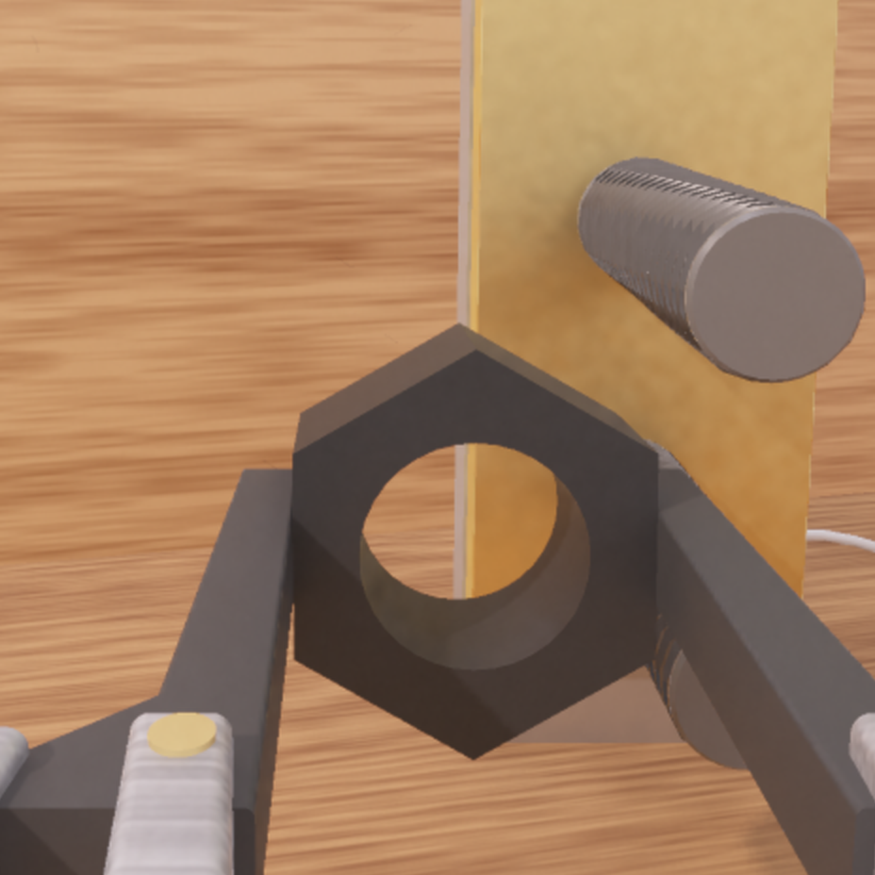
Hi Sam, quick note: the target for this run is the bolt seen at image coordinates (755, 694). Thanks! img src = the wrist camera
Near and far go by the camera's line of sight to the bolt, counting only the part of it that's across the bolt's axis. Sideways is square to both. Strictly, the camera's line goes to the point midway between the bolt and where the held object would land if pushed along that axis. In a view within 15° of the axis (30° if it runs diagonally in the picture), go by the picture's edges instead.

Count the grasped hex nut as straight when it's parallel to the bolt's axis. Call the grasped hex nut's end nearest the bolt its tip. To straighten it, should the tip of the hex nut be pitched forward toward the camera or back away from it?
The tip should be pitched forward toward the camera.
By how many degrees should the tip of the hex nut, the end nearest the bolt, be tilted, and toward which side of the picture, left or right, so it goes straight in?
2° to the right
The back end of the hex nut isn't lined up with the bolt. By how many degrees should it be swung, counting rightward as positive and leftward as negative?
-2°
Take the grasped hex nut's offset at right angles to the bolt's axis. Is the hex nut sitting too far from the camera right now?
No
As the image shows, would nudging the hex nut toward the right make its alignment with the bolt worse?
No
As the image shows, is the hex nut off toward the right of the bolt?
No
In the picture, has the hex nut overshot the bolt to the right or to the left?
It has overshot to the left.
